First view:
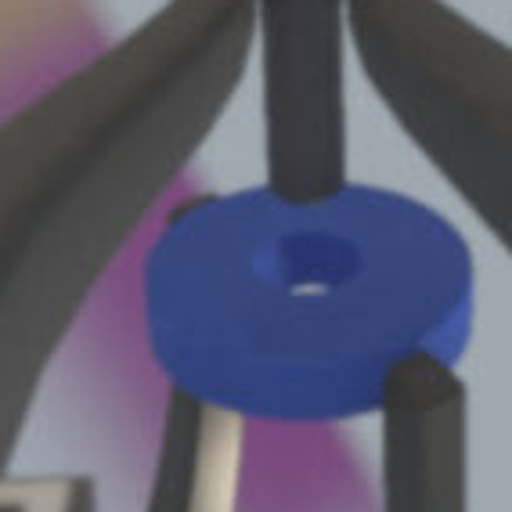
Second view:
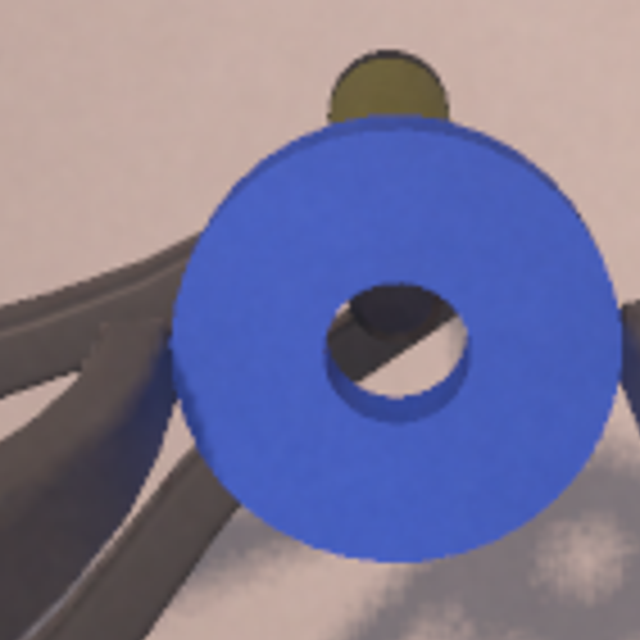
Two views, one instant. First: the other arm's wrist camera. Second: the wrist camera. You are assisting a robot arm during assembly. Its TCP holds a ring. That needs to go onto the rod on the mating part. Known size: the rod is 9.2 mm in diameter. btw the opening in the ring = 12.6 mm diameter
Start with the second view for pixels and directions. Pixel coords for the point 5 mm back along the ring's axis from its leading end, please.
(396, 344)

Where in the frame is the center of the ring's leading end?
(396, 329)

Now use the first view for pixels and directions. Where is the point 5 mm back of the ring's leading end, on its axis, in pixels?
(309, 297)

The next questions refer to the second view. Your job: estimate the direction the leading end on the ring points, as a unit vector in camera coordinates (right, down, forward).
[-0.01, -0.30, 0.95]

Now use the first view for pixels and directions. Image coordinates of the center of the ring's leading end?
(308, 261)

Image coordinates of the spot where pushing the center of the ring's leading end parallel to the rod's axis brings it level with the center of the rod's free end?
(306, 191)

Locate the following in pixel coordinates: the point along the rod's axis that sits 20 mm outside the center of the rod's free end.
(311, 336)

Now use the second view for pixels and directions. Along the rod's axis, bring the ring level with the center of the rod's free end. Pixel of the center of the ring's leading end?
(395, 301)

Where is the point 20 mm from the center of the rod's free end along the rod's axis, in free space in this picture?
(398, 361)

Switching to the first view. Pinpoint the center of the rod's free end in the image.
(307, 190)

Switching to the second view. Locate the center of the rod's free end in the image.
(396, 299)

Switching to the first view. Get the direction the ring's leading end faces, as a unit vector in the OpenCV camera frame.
[-0.03, -0.93, -0.37]
